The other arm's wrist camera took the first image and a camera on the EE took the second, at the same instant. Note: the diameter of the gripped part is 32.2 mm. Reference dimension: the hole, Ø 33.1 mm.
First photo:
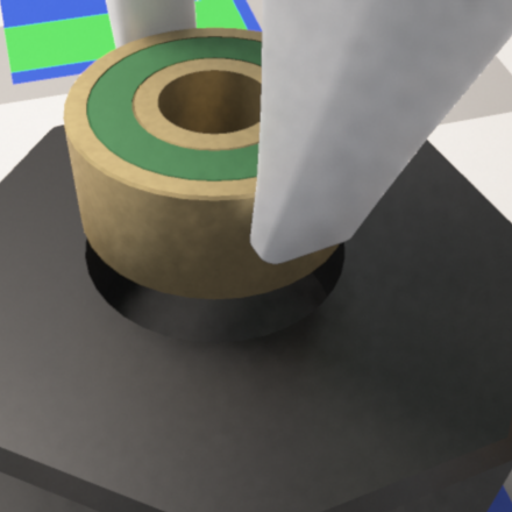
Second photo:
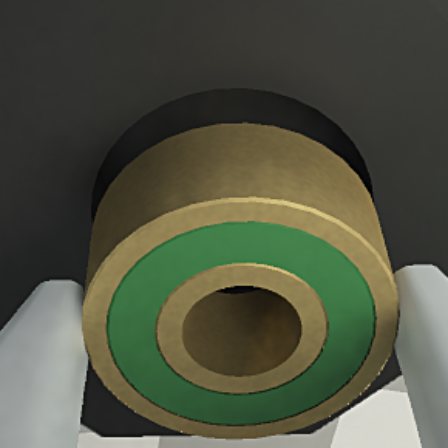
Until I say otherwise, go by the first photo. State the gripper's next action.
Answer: It's lined up and straight, so push it straight in.
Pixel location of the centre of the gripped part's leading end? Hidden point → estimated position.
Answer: (214,200)
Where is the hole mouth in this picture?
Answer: (215,241)
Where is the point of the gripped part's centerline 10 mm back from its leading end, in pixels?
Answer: (214,131)
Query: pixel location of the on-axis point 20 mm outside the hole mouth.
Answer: (214,105)
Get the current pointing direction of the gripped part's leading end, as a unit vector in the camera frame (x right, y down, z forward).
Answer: [0.00, 0.67, 0.75]
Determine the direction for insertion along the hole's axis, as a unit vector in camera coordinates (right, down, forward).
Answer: [0.00, 0.67, 0.75]
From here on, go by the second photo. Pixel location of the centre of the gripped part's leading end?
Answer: (236,251)
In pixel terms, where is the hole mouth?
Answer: (233,217)
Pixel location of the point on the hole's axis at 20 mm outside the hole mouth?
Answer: (241,328)
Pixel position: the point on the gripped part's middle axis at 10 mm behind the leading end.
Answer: (240,308)
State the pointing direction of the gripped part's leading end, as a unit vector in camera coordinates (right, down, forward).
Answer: [-0.05, -0.65, 0.75]
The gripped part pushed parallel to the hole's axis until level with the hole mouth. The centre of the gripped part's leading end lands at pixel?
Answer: (233,217)
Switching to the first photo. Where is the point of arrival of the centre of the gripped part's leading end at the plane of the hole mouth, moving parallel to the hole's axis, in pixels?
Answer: (215,241)
